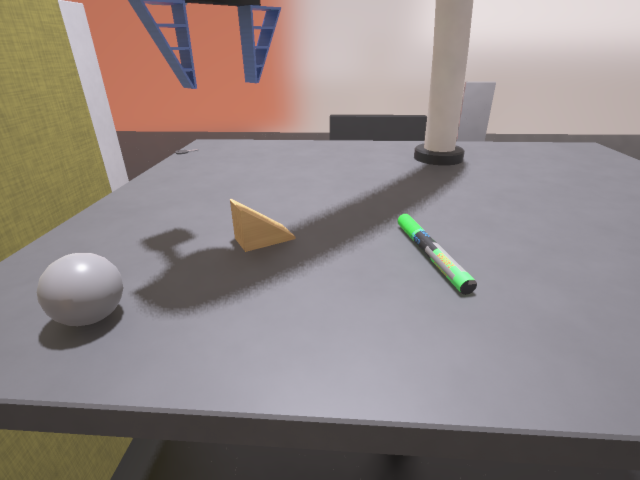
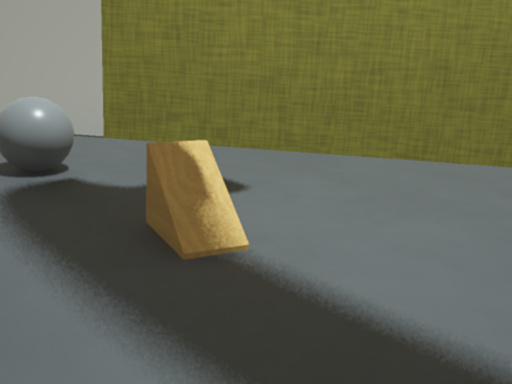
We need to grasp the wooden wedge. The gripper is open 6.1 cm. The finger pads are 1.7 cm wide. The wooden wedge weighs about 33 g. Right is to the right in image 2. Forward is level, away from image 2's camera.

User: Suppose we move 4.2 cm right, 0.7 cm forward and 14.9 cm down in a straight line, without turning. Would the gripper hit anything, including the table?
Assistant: No.
